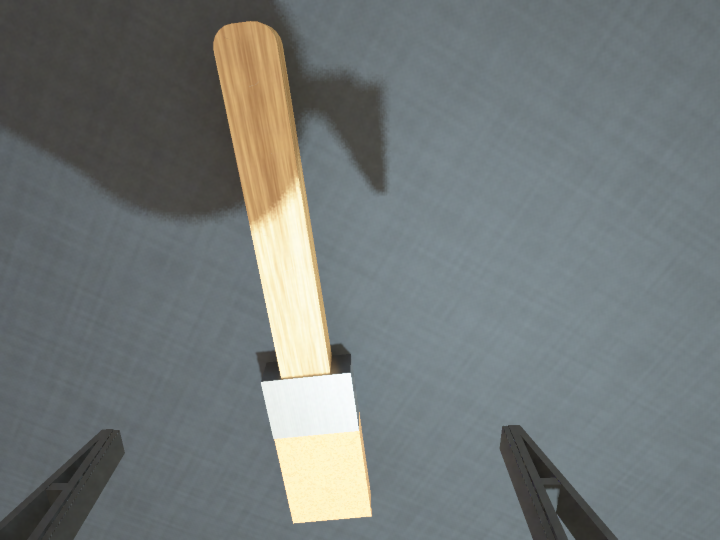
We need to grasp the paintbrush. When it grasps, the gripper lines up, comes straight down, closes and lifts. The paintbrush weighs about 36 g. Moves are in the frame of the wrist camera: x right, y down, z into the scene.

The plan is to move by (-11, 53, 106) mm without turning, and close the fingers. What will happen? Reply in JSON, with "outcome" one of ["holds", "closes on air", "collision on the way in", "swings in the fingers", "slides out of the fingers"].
{"outcome": "holds"}

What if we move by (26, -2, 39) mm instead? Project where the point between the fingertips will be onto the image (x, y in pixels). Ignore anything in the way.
(418, 384)

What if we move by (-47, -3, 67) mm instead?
(191, 364)

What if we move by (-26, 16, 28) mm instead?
(221, 466)
